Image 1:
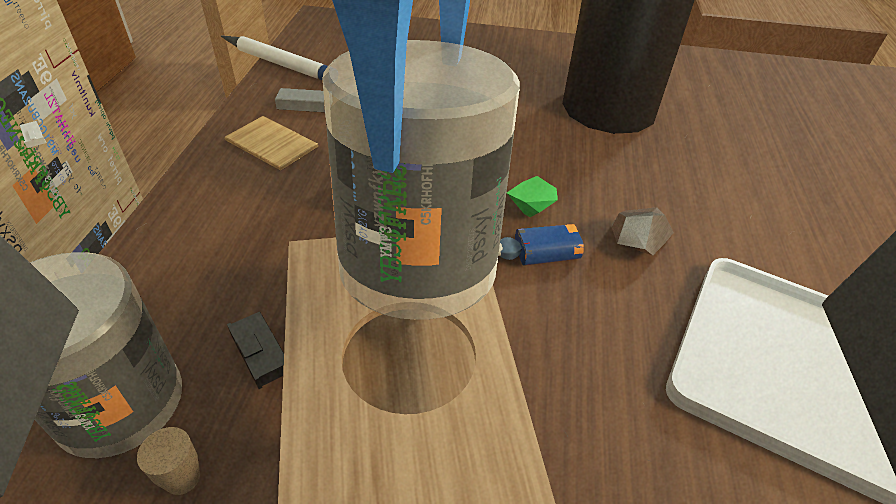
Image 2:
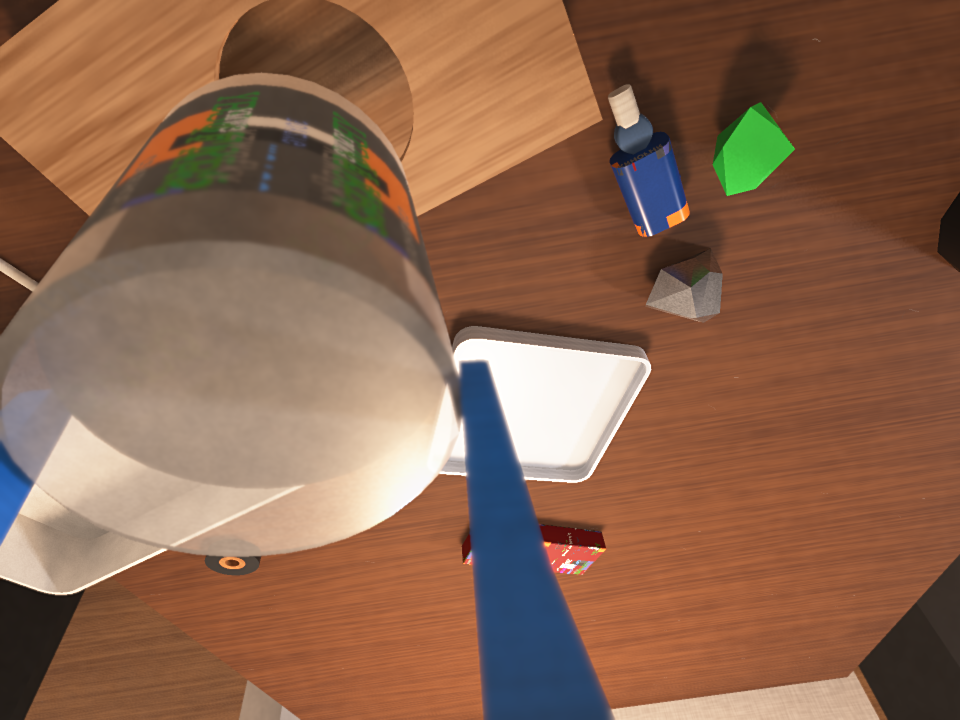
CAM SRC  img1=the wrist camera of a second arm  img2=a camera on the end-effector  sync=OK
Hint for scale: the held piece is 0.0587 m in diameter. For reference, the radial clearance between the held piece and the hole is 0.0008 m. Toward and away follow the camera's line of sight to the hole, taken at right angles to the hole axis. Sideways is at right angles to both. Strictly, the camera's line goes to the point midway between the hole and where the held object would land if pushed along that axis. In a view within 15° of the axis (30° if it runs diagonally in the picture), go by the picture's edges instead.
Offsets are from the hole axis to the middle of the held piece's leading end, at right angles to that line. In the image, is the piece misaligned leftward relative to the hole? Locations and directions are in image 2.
No

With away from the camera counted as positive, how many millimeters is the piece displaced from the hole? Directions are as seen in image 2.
3.3 mm

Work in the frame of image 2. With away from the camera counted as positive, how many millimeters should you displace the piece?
-3.3 mm

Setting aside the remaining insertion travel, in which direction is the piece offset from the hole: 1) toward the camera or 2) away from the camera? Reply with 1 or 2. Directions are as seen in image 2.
2

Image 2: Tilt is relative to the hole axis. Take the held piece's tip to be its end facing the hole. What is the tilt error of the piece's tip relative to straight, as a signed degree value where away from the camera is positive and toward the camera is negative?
+5°

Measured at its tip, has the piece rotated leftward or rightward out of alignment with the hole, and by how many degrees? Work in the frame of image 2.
Leftward, 5°

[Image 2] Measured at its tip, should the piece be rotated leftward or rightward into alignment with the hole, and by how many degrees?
Rightward, 5°
